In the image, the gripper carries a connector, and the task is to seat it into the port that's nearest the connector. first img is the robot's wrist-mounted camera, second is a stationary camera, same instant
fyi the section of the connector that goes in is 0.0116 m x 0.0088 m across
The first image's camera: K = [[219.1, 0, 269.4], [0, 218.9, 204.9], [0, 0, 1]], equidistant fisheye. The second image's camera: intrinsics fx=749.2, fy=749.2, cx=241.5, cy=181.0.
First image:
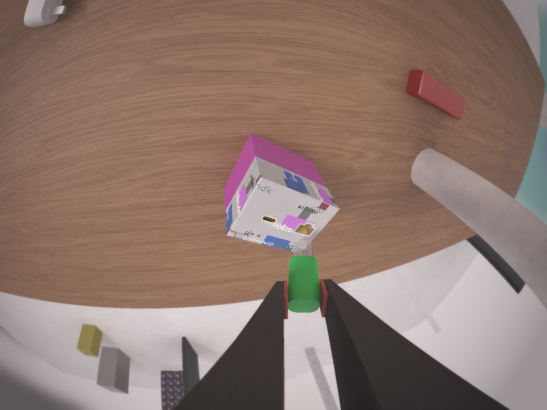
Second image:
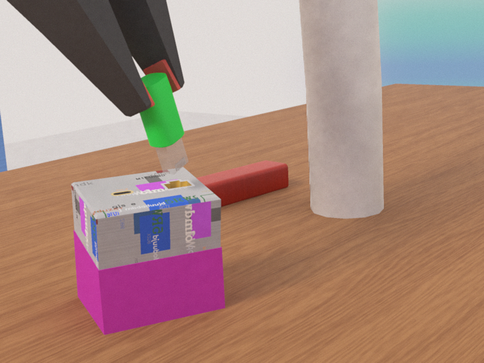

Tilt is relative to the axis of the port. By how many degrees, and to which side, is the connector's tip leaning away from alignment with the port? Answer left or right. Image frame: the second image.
15 degrees, right
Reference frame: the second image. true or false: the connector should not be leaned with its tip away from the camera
true
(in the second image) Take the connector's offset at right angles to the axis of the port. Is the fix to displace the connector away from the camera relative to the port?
Yes
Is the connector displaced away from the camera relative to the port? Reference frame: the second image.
No
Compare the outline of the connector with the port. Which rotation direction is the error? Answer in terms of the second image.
Counterclockwise
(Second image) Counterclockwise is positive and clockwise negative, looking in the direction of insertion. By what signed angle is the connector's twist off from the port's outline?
+32°
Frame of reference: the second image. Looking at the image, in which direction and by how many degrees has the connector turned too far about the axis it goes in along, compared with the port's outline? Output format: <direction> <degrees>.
counterclockwise 32
